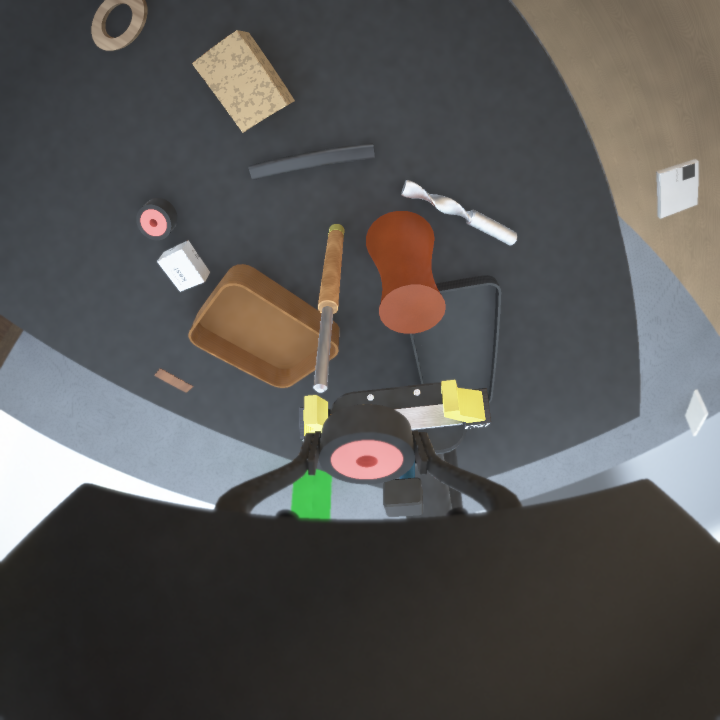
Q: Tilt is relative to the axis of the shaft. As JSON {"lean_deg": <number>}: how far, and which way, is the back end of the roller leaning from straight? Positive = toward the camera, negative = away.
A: {"lean_deg": 13}
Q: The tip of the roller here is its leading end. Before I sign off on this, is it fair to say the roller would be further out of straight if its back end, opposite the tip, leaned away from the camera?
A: No
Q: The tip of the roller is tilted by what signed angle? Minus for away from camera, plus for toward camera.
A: -13°
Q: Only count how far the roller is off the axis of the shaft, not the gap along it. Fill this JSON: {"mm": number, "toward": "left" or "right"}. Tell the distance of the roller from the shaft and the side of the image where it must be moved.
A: {"mm": 20.3, "toward": "left"}
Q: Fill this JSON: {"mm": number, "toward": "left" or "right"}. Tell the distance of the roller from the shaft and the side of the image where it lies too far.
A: {"mm": 20.3, "toward": "right"}
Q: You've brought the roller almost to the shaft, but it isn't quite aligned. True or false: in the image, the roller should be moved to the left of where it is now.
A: True
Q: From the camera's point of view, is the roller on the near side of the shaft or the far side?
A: The near side.
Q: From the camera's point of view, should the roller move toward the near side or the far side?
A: Toward the far side.
